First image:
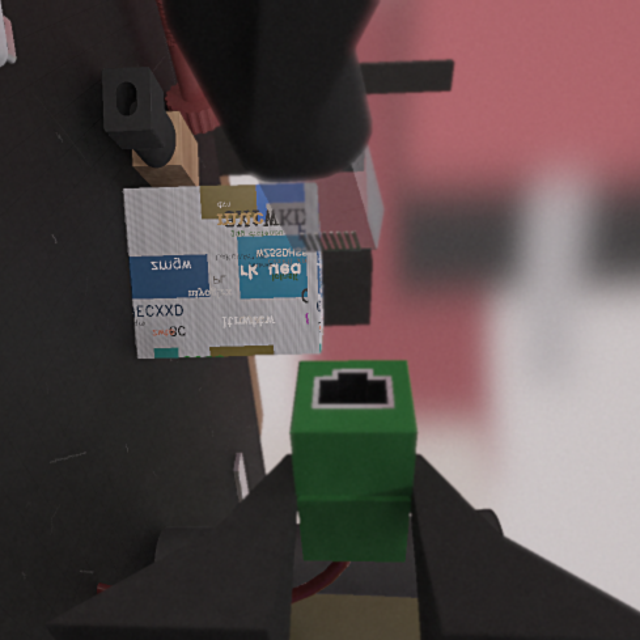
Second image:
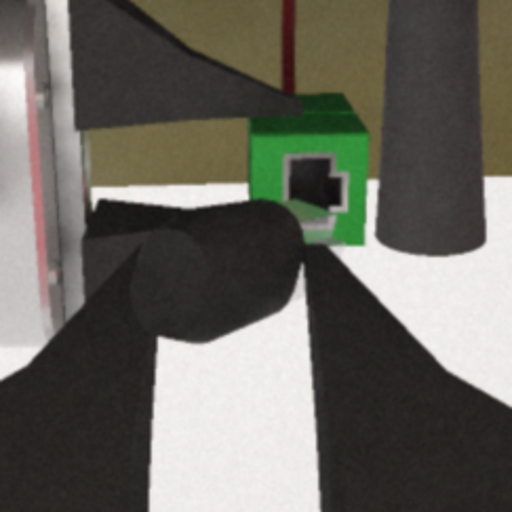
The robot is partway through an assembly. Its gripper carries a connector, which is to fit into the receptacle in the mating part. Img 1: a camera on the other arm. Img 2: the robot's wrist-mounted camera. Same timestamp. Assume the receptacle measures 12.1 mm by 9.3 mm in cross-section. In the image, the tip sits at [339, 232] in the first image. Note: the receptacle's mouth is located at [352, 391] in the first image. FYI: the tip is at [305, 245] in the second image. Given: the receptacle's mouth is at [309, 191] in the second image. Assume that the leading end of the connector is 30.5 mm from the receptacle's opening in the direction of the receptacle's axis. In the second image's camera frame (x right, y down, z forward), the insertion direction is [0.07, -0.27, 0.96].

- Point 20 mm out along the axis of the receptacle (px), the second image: [320, 231]
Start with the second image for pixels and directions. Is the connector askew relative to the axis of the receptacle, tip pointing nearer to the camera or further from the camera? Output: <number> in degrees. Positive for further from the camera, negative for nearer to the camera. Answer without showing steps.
+21.1
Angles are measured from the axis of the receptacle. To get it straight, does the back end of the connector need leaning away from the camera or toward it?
Away from the camera
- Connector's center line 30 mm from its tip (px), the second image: [203, 273]
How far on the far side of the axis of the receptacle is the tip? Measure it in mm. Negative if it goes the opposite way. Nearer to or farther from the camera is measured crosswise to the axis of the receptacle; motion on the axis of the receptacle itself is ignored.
-2.5
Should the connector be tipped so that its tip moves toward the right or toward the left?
Its tip should move toward the left.
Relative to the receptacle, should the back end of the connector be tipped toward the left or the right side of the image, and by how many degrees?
Toward the right side, 22.4 degrees
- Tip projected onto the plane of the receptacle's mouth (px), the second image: [291, 182]
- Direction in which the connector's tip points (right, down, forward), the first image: [0.29, 0.39, 0.88]
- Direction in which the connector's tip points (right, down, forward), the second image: [0.52, -0.02, 0.86]
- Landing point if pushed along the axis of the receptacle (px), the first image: [342, 403]
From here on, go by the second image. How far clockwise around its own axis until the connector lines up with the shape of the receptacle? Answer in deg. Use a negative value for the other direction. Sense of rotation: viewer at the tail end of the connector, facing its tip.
-13.1
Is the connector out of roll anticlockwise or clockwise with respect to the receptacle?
Clockwise
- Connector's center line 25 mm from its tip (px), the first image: [273, 59]
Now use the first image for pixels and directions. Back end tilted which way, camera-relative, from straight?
Toward the camera.
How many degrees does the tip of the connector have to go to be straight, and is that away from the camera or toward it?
27.6°, toward the camera
